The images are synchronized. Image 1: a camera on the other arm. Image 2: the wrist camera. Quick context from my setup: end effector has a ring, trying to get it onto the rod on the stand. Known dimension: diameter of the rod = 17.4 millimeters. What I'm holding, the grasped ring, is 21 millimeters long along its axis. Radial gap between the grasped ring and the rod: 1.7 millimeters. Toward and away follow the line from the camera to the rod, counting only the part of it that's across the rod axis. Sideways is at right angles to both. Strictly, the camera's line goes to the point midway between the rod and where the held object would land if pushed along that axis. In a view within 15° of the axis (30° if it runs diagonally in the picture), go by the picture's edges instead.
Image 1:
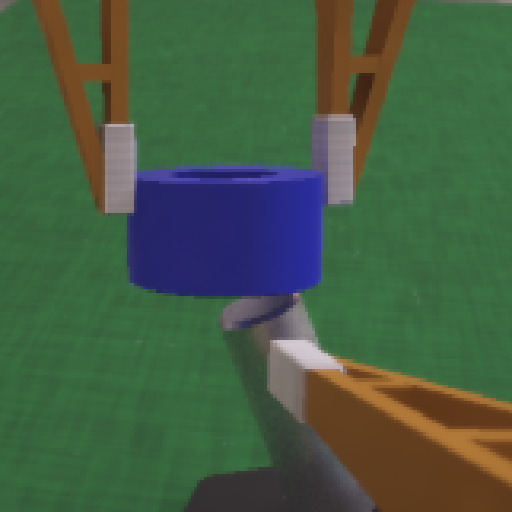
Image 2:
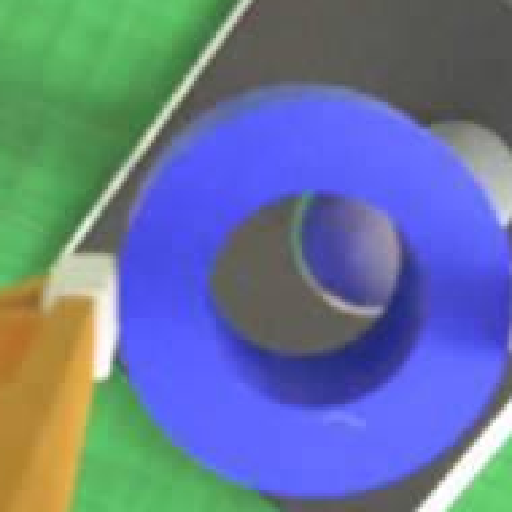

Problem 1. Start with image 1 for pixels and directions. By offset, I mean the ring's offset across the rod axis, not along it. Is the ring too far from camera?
No

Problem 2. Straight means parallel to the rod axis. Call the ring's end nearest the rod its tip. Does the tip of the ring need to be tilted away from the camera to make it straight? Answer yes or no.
yes

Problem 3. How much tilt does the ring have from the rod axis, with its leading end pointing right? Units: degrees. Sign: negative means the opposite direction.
-21

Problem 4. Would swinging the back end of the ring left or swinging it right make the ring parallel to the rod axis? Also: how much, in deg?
left, 21°
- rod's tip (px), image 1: [256, 304]
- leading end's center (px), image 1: [223, 278]
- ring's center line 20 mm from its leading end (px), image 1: [223, 177]
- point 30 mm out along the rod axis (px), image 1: [203, 166]
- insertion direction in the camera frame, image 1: [0.38, 0.90, 0.20]
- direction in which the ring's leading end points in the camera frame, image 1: [0.03, 0.99, 0.16]
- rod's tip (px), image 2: [364, 239]
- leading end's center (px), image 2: [301, 259]
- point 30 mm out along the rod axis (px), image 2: [278, 291]
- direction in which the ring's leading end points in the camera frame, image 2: [-0.01, -0.11, 0.99]
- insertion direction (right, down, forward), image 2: [0.35, -0.10, 0.93]
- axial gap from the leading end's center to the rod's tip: 8.0 mm
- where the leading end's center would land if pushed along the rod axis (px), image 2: [322, 246]
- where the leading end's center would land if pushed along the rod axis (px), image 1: [237, 314]

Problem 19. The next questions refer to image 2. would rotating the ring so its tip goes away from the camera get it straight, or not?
no

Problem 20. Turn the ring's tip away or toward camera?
toward
